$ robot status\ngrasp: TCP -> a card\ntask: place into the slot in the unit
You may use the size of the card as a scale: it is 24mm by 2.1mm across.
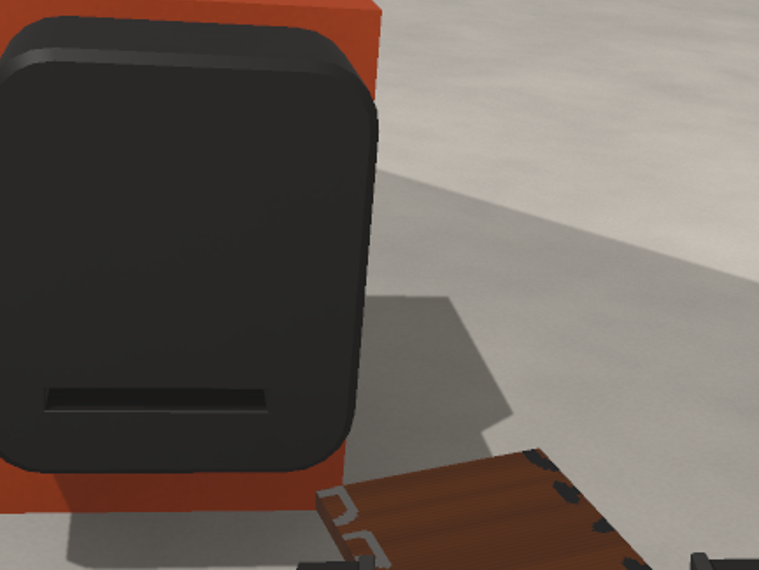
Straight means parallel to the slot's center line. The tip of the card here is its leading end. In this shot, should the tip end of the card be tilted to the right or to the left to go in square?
It should be tilted to the right.
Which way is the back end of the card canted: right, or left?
It's canted right.
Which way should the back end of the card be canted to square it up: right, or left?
It should be canted left.
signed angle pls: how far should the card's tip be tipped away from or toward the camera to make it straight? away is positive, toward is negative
+3°
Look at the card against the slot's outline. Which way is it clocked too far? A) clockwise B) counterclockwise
B
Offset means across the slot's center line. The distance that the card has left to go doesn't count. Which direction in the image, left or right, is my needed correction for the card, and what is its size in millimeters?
Left, 26.3 mm
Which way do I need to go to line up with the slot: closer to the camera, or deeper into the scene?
Closer to the camera.
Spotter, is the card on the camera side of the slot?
No
